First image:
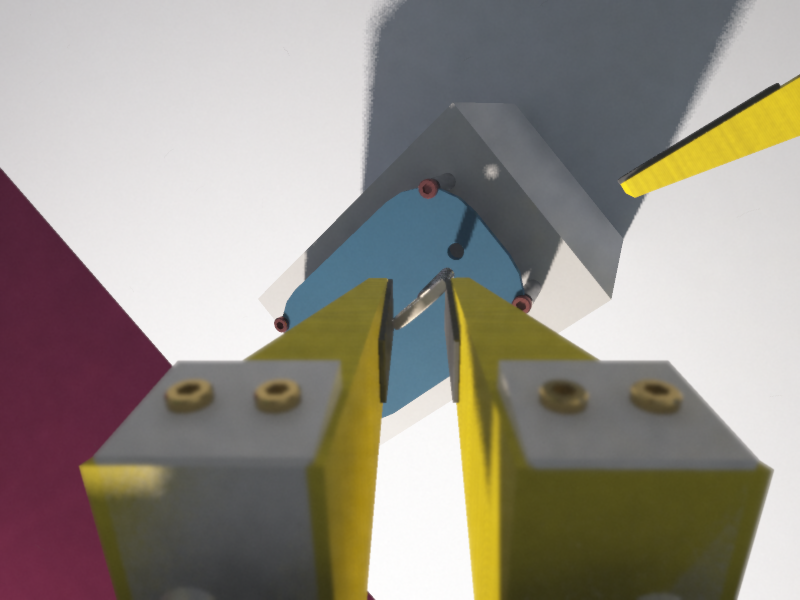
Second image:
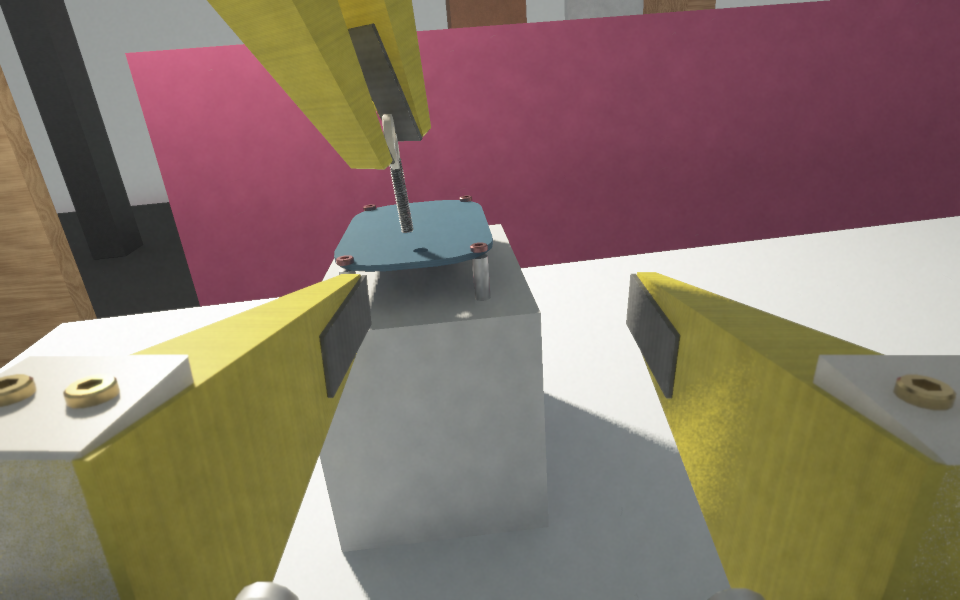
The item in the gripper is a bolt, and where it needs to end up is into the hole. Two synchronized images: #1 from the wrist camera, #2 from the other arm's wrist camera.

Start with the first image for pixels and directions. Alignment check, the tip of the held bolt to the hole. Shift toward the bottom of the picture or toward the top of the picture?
up

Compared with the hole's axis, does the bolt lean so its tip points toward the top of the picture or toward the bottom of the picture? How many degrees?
down, 1°
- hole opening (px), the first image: [455, 251]
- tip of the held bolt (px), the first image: [447, 274]
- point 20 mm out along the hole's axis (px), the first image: [430, 269]
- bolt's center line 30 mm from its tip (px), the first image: [416, 307]
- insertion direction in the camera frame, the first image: [0.39, -0.31, 0.87]
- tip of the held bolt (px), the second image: [407, 231]
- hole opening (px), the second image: [420, 250]
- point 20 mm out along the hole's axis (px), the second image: [413, 186]
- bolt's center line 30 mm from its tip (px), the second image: [390, 134]
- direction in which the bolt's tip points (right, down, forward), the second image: [0.11, 0.88, 0.46]
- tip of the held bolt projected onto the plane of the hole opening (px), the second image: [409, 247]
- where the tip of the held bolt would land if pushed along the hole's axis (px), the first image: [453, 269]
